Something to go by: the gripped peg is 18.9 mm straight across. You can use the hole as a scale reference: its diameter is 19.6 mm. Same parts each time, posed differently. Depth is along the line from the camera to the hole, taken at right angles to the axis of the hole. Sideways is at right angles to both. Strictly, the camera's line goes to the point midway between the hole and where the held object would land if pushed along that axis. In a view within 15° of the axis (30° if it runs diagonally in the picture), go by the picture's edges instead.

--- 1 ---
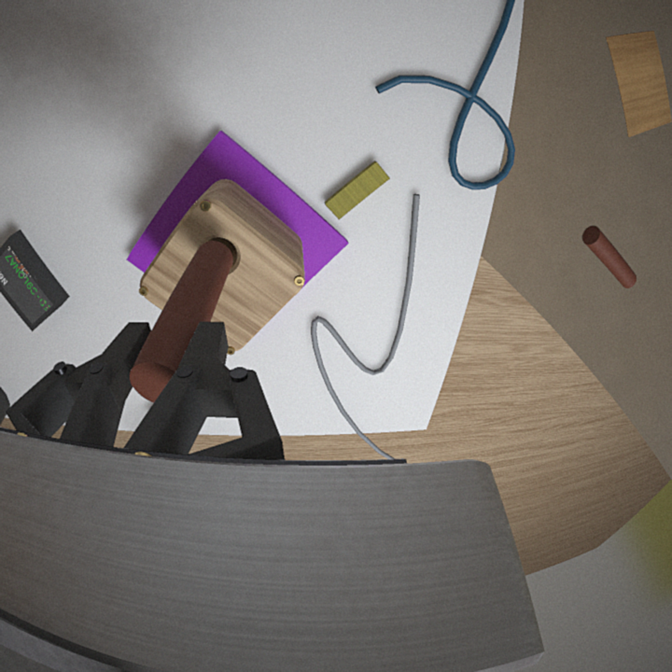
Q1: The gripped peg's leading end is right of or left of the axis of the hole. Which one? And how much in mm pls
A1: 1.5 mm left
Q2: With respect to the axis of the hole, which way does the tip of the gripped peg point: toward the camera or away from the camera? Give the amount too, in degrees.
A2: 4° toward
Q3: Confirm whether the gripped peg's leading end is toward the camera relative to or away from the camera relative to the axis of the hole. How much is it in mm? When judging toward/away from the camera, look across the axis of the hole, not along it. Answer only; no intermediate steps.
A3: 2.8 mm toward
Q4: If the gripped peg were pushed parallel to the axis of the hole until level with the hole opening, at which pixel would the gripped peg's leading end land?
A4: (218, 250)
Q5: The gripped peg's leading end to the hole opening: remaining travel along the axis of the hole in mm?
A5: 10.8 mm

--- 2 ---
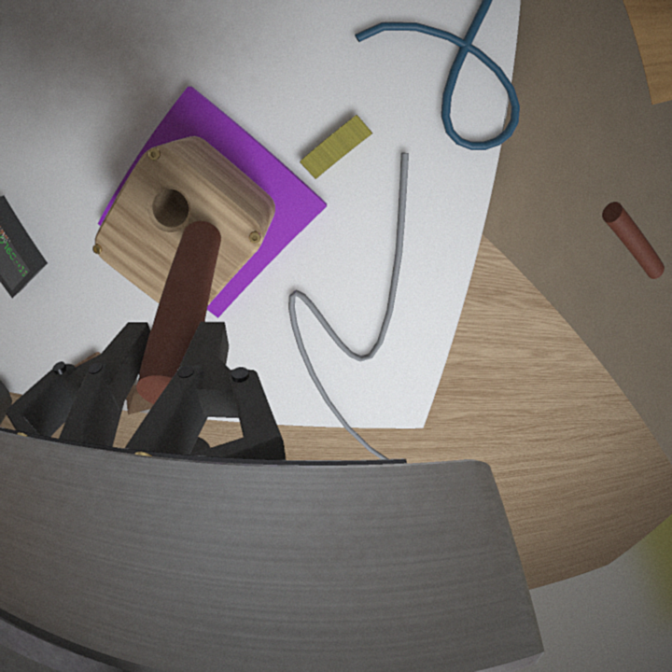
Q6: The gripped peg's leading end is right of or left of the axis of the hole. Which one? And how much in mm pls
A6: 15.7 mm right
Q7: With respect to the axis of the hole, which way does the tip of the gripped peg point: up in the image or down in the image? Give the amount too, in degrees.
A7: 14° up
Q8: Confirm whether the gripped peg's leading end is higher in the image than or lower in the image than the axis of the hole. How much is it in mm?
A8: 14.9 mm lower
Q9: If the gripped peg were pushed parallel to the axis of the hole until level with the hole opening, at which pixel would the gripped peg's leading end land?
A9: (203, 236)
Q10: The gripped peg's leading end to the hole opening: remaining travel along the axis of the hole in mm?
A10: 2.6 mm

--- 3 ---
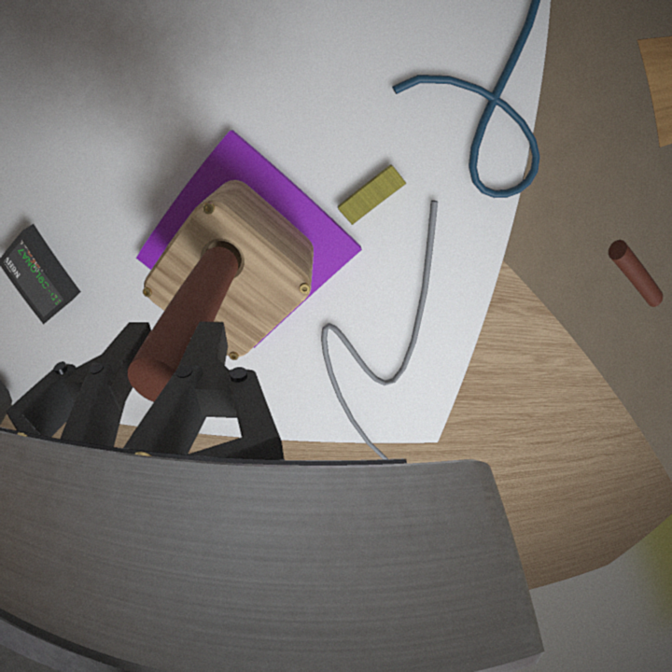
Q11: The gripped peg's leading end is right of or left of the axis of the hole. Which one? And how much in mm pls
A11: 0.0 mm
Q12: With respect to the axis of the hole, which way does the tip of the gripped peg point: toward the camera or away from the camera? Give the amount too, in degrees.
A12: 0°
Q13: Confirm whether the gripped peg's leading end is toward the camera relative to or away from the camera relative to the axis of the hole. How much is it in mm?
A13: 0.0 mm
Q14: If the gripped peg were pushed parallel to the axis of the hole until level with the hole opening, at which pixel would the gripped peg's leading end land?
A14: (222, 260)
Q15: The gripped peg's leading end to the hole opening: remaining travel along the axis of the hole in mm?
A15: 5.6 mm

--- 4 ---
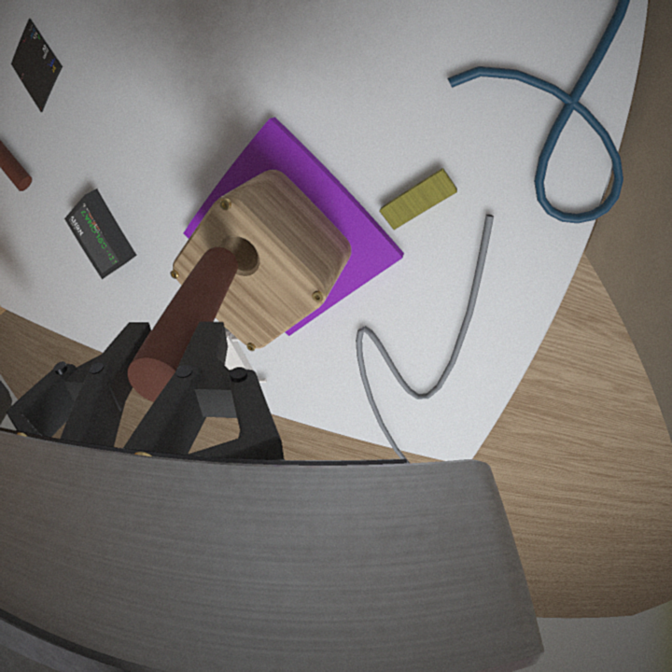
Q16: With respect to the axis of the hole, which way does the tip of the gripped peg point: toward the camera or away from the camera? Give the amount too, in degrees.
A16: 17° away
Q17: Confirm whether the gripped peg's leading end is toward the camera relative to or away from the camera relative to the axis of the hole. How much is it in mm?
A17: 5.5 mm away
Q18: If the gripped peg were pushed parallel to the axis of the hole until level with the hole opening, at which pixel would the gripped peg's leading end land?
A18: (228, 256)
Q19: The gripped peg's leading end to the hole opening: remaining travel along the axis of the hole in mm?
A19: 9.0 mm

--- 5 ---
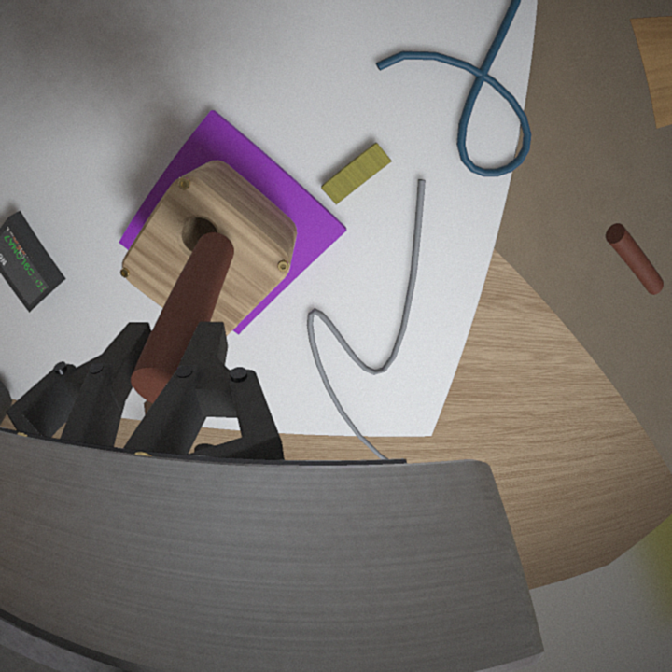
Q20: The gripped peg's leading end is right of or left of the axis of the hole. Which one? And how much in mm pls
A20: 9.1 mm right
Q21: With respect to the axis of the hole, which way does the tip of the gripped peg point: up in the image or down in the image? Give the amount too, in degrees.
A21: 7° up
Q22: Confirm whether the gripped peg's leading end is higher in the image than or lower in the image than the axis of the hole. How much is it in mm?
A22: 5.6 mm lower
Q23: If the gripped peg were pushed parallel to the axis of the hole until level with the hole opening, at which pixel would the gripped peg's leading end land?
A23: (217, 246)
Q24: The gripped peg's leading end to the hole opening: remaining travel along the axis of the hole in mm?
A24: 4.0 mm

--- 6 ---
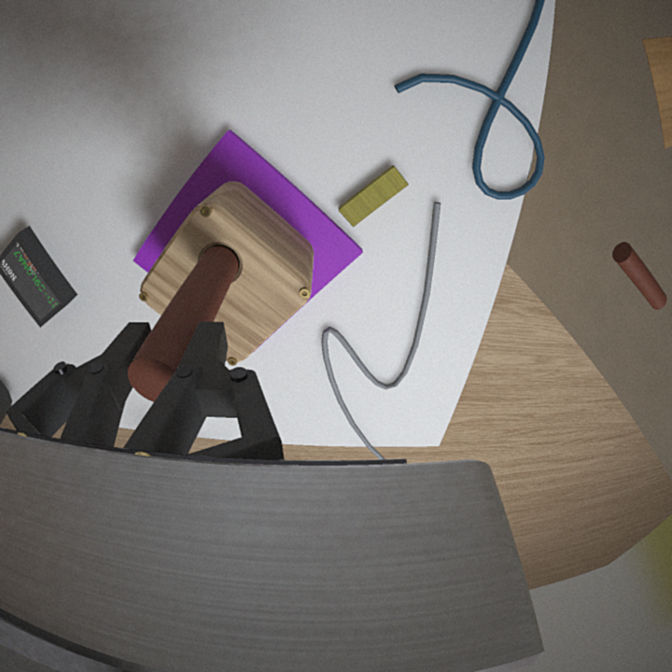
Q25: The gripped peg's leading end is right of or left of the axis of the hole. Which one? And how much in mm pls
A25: 0.0 mm
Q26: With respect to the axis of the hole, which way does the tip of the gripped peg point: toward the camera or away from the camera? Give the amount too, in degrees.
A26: 0°
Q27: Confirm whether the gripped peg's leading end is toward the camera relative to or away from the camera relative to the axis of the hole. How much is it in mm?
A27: 0.3 mm away
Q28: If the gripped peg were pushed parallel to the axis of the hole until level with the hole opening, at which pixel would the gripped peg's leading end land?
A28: (219, 264)
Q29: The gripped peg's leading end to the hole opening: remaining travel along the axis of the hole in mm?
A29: 0.2 mm

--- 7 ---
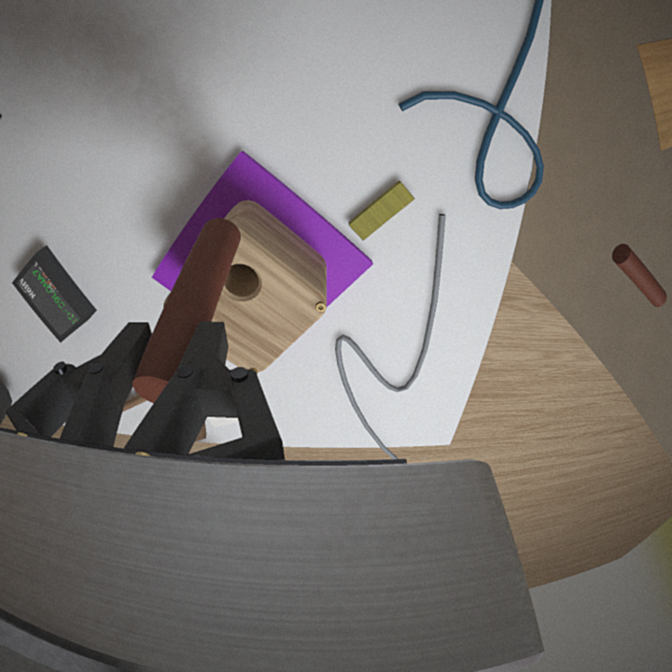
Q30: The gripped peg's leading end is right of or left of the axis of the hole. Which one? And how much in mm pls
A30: 19.6 mm left
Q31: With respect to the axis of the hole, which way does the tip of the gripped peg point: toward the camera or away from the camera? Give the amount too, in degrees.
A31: 14° toward
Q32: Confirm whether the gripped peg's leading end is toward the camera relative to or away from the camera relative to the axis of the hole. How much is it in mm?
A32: 22.1 mm toward
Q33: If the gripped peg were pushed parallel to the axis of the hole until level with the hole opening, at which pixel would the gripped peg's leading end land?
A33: (225, 229)
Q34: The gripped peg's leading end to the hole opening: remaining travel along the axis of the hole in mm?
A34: 8.8 mm

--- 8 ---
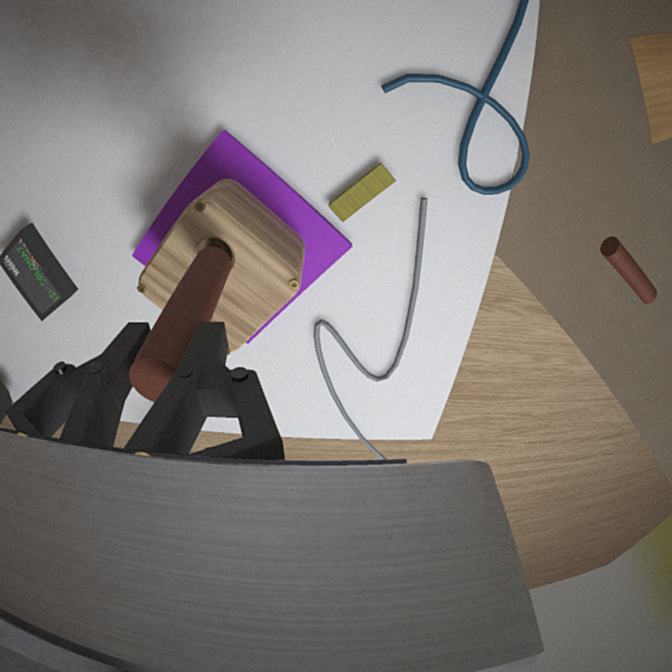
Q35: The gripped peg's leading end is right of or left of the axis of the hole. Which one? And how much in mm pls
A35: 2.3 mm right
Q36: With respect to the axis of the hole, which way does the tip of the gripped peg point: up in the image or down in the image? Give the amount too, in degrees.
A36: 0°
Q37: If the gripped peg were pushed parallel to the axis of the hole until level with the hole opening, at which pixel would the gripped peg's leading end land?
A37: (217, 256)
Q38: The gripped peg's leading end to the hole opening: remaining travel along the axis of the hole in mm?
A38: 10.0 mm
